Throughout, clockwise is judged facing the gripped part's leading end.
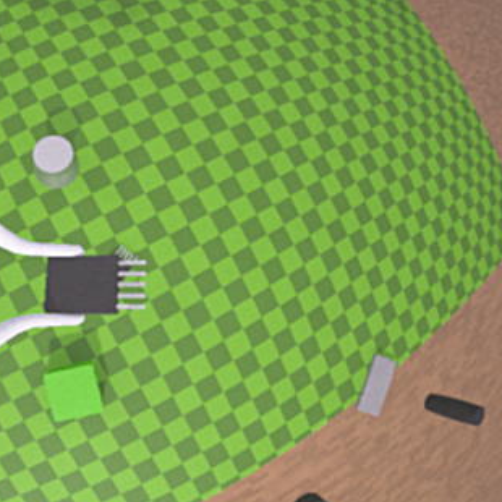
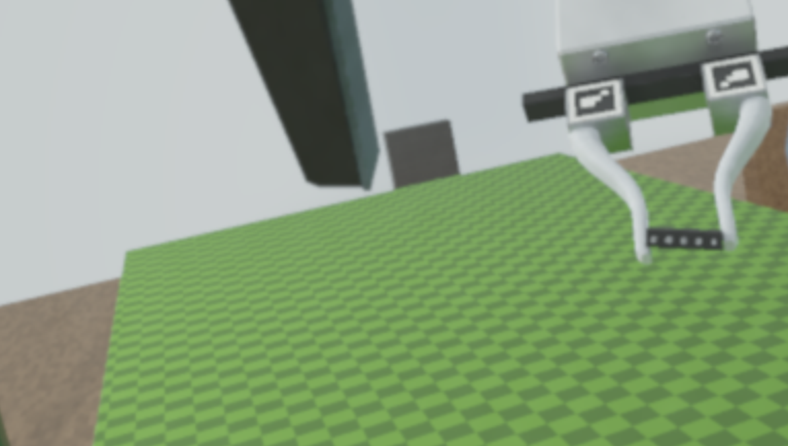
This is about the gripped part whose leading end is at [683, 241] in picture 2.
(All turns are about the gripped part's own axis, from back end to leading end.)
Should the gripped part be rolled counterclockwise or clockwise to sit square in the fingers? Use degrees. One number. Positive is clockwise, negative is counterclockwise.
-12
